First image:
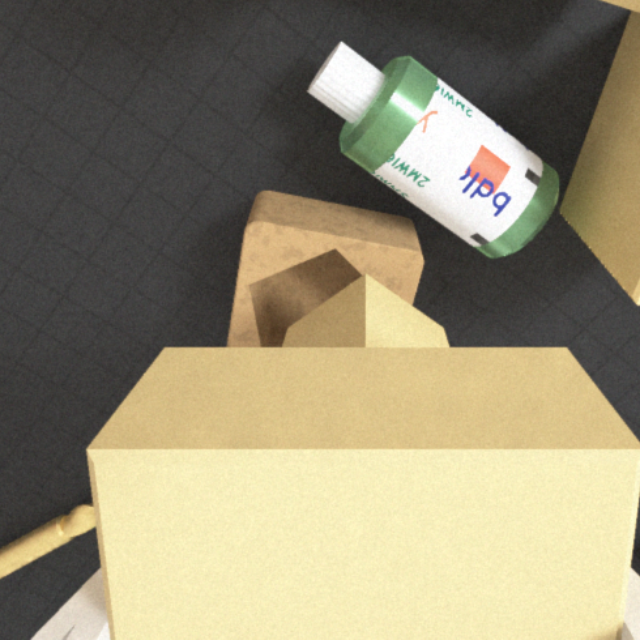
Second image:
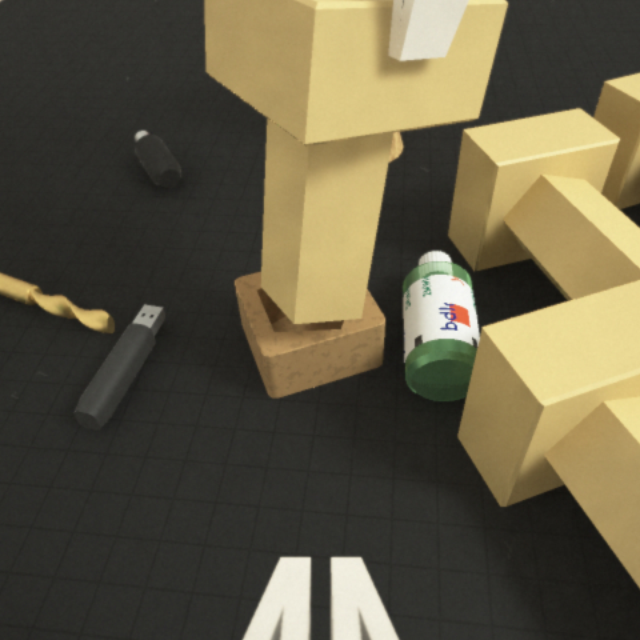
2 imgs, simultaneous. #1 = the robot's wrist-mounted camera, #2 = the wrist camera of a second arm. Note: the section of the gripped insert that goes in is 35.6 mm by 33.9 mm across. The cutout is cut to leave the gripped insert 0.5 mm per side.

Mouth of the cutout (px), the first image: x=320, y=319
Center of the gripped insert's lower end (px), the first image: x=365, y=351
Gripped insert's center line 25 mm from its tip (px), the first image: x=365, y=398
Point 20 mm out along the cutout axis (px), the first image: x=318, y=363
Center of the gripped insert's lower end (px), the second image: x=316, y=293
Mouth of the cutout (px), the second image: x=307, y=299
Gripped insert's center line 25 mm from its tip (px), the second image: x=324, y=227
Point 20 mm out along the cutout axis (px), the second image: x=303, y=255
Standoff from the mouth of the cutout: 12 mm
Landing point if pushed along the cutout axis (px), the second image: x=318, y=318
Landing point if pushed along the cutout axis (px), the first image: x=363, y=325
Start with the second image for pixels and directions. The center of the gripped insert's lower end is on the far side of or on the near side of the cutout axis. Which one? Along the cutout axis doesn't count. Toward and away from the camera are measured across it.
Near side
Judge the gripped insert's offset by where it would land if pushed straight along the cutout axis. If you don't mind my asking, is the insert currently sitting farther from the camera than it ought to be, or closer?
closer
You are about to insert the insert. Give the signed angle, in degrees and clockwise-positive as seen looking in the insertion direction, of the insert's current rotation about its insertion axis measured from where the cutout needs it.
-12.2°
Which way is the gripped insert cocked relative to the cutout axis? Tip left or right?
Left
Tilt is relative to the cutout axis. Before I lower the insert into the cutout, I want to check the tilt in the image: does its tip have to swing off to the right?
Yes
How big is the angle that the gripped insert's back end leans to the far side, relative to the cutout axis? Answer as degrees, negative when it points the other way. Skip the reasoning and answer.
6.7
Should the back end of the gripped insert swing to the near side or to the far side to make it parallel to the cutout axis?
Near side
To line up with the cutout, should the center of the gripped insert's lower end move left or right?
Left
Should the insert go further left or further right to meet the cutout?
left
